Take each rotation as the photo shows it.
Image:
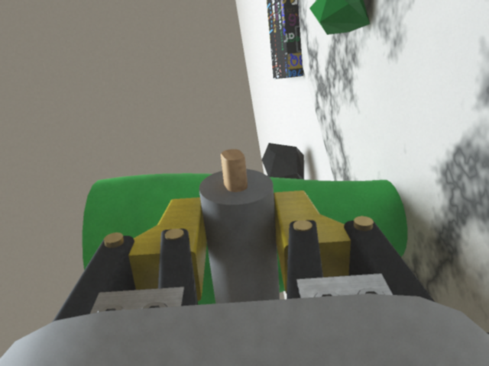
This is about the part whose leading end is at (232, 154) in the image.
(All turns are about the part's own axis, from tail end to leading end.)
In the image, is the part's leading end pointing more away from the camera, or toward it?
toward

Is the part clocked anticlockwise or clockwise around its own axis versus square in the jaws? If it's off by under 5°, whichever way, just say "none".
anticlockwise

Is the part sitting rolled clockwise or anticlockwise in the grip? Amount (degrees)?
anticlockwise, 16°
